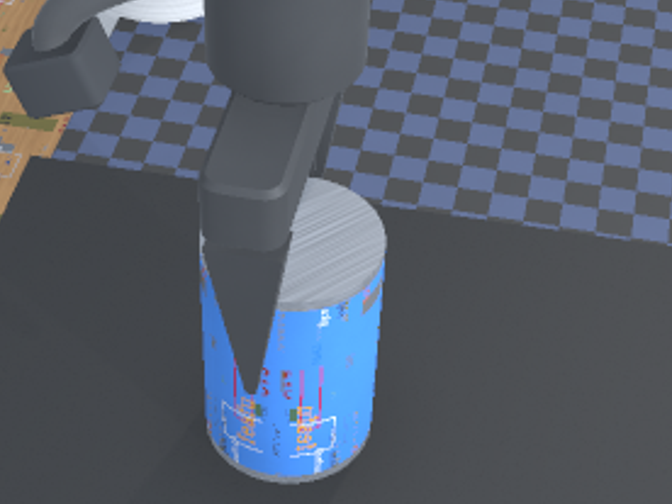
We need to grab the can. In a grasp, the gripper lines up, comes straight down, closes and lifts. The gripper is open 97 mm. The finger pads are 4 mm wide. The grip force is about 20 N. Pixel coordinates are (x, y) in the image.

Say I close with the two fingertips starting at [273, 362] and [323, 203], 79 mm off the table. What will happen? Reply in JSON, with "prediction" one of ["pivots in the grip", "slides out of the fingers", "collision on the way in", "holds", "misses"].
{"prediction": "holds"}
